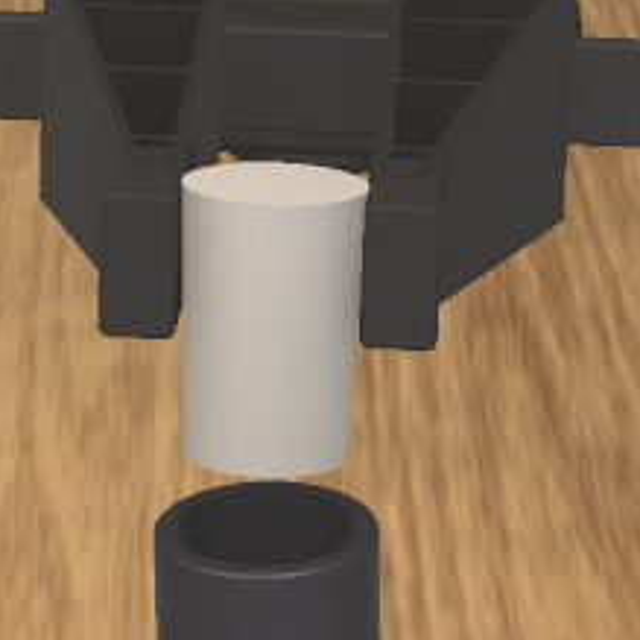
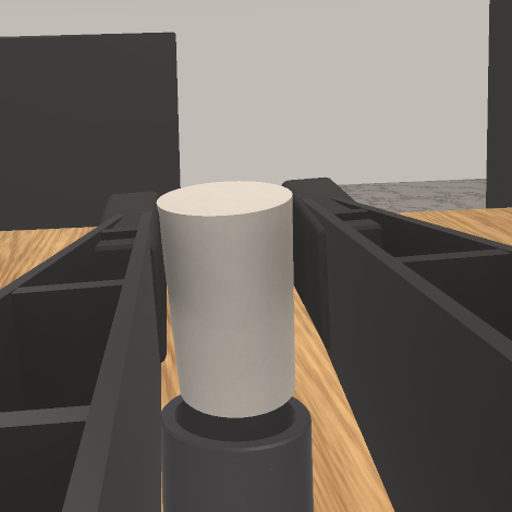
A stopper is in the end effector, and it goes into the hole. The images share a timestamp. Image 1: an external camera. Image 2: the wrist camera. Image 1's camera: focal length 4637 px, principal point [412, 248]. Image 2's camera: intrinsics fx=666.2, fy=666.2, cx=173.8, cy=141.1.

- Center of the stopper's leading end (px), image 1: [265, 453]
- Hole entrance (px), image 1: [266, 526]
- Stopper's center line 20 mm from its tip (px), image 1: [271, 303]
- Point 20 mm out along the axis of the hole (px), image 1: [262, 383]
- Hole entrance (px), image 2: [234, 412]
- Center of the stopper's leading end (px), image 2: [236, 384]
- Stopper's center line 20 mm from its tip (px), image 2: [229, 282]
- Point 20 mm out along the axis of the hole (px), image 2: [231, 310]
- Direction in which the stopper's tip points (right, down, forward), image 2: [0.08, 0.98, 0.16]
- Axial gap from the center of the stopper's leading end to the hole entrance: 7.7 mm
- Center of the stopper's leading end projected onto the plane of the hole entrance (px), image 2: [238, 425]
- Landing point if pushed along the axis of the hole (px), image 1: [267, 508]

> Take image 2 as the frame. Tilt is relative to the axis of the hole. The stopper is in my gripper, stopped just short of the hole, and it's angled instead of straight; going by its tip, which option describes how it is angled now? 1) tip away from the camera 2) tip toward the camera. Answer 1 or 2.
1

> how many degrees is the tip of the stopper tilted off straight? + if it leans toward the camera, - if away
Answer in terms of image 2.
-8°

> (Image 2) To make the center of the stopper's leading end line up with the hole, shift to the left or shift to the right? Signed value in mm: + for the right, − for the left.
-0.6

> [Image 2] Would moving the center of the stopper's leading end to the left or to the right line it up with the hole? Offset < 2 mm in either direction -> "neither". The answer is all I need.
neither

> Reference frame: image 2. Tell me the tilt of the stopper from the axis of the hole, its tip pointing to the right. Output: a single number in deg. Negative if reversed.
2

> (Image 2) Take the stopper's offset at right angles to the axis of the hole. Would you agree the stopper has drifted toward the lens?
Yes

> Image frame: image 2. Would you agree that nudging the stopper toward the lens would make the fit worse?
Yes
